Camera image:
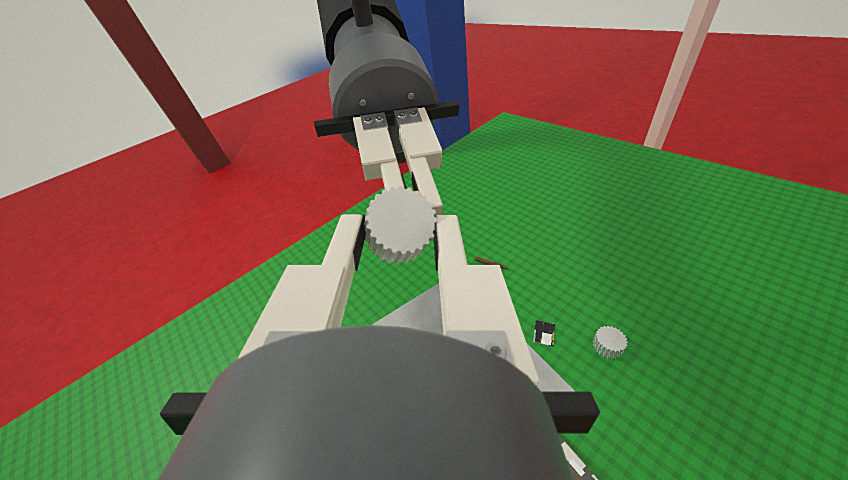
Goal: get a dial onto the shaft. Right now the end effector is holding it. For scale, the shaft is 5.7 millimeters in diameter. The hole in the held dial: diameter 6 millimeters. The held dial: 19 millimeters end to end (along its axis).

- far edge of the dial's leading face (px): x=399, y=205
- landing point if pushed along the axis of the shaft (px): x=396, y=234
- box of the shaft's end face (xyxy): [411, 190, 421, 199]
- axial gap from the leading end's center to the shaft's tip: 3 mm
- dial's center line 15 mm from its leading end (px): x=400, y=222
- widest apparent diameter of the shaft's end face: 10 px
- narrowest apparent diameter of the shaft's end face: 9 px
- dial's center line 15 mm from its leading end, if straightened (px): x=396, y=220
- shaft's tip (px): x=416, y=195
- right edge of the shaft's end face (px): x=421, y=195
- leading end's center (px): x=396, y=232
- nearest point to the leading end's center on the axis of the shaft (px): x=417, y=193
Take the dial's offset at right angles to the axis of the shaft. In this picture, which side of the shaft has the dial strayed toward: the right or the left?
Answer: It has strayed toward the left.
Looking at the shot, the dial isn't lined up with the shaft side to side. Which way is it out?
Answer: Left
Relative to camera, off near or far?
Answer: Near
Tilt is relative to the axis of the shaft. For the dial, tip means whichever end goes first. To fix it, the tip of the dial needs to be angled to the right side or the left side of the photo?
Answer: It needs to be angled to the right side.
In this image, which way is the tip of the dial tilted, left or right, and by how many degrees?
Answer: Left, 8 degrees
